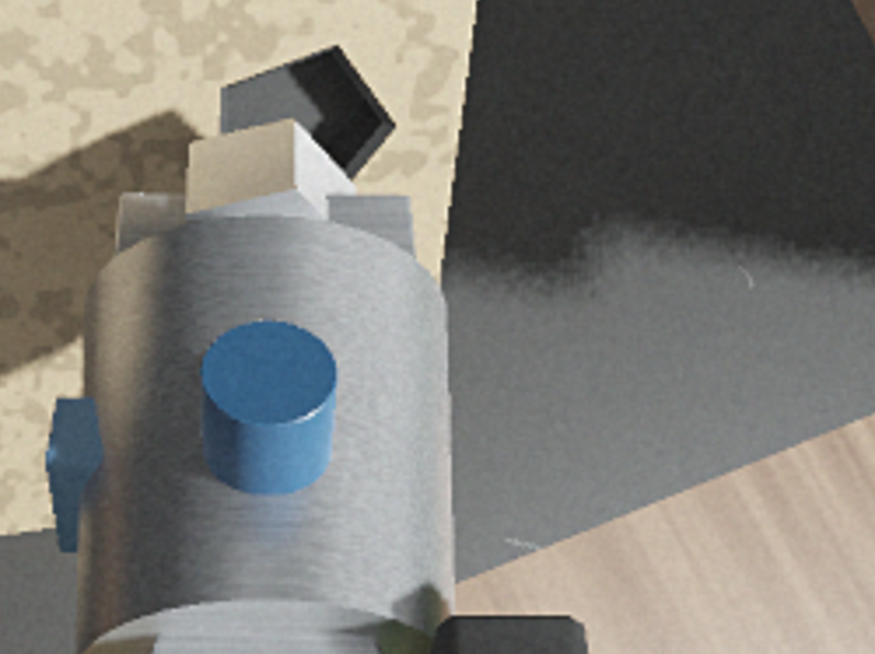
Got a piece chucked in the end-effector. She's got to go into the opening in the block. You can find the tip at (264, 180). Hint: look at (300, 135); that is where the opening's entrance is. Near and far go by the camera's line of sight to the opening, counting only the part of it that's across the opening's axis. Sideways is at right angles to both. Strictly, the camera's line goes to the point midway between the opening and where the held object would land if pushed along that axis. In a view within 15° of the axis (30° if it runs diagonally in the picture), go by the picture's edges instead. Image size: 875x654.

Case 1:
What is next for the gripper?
Swing the piece's tail end 17 degrees right and 5 degrees closer to the camera, pivoting on its tip. Twist it 3 degrees clockwise, as seen from its tail end. Move the piece 4.5 mm right and 2.2 mm farther from the camera. Then guide it straight in.
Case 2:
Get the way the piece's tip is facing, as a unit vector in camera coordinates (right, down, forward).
[0.00, -0.71, 0.70]
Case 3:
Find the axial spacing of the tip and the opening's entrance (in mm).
6.9 mm
